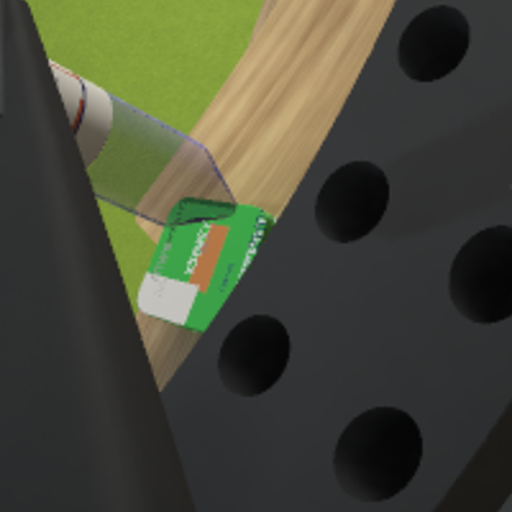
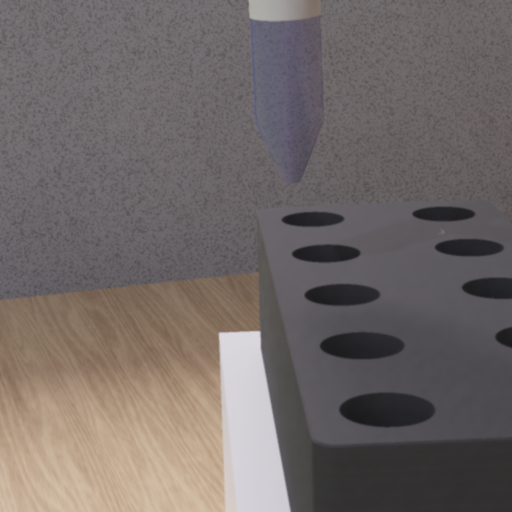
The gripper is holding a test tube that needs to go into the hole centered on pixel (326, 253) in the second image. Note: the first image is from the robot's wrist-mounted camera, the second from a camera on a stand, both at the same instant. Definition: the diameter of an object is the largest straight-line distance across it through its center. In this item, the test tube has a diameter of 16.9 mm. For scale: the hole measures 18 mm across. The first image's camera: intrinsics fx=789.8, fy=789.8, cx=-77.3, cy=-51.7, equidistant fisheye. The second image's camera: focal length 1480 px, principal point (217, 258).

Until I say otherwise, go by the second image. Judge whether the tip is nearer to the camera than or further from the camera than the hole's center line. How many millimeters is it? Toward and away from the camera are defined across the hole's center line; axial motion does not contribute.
14.6 mm nearer
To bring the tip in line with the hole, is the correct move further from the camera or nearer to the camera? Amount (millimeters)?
14.6 mm further
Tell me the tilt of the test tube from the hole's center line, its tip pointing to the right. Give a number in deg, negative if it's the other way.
1.2
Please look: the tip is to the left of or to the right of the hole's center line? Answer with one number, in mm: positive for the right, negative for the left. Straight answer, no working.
-8.3
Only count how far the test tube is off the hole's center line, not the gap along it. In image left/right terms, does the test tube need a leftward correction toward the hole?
No
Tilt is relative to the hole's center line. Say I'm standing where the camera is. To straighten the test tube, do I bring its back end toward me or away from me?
Away
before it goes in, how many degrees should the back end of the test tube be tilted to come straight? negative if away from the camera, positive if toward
-2.8°
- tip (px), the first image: (228, 207)
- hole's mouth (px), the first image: (351, 201)
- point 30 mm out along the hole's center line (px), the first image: (277, 149)
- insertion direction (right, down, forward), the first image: [0.79, 0.52, 0.33]
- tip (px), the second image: (292, 180)
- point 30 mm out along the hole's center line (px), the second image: (324, 140)
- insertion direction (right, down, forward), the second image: [0.03, 0.96, 0.26]
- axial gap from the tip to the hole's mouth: 22.8 mm
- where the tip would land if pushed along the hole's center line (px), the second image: (294, 269)
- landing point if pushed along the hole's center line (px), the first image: (286, 241)
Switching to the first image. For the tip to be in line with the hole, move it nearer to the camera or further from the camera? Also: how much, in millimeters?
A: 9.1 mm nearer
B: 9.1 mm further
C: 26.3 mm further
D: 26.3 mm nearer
A
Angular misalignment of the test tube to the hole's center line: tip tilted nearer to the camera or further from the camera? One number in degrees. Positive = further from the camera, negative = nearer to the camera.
-1.3
